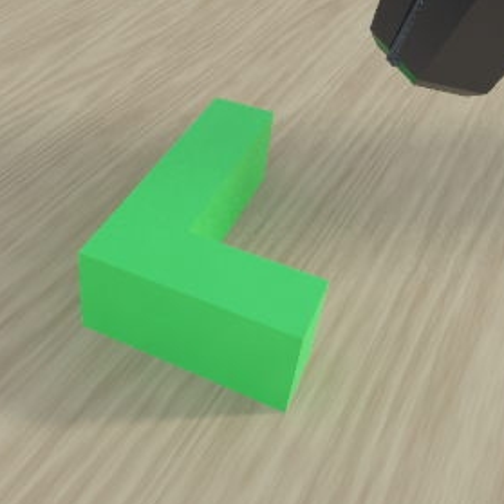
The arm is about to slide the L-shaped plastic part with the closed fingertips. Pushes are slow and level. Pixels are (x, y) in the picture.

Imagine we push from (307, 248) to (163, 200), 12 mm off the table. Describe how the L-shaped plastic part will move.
It slides, and turns counterclockwise by about 30° (seen from above).
